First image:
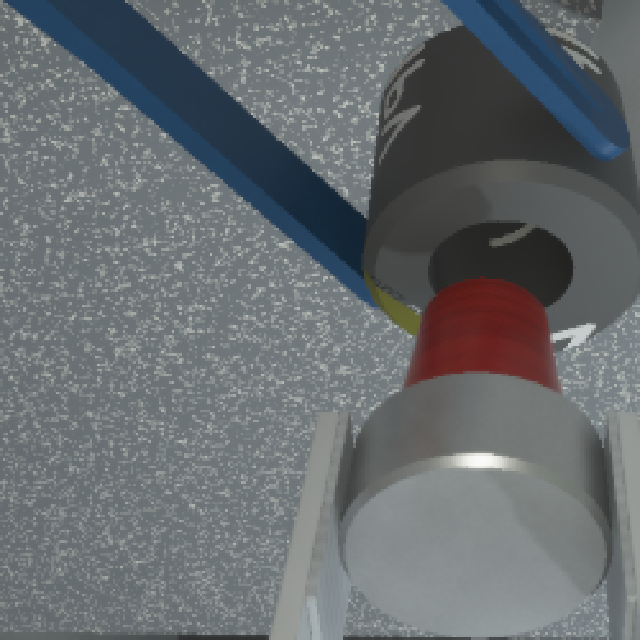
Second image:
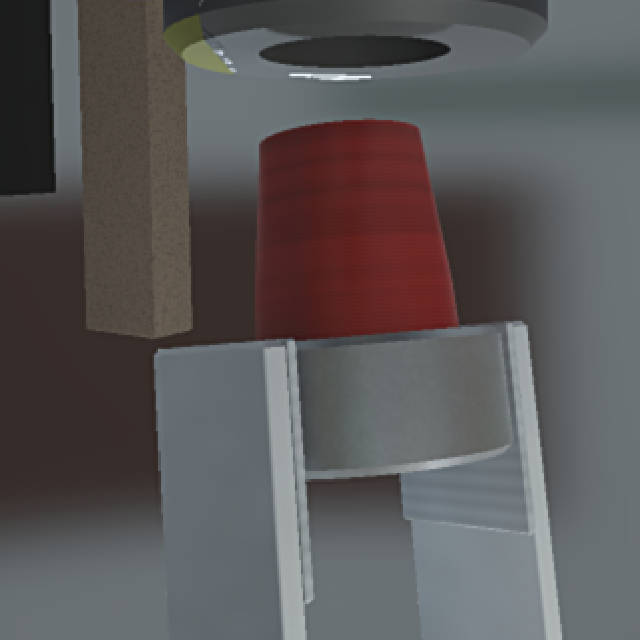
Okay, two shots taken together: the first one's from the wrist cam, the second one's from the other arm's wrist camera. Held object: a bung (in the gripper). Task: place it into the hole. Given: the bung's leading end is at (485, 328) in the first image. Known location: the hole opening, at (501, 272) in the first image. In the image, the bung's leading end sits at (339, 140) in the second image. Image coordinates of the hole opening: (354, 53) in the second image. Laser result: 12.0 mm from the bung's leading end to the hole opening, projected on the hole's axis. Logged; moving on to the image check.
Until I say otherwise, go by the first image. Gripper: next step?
Swing the bung's rear end 2° right and 9° farther from the camera, pivoting on its tip. Move the bung 0.0030 m right. Then push it straight in.
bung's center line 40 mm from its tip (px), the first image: (475, 546)
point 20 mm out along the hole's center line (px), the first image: (504, 368)
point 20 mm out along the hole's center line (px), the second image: (357, 199)
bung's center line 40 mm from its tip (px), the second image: (367, 446)
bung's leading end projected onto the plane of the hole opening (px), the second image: (337, 51)
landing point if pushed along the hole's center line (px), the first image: (484, 272)
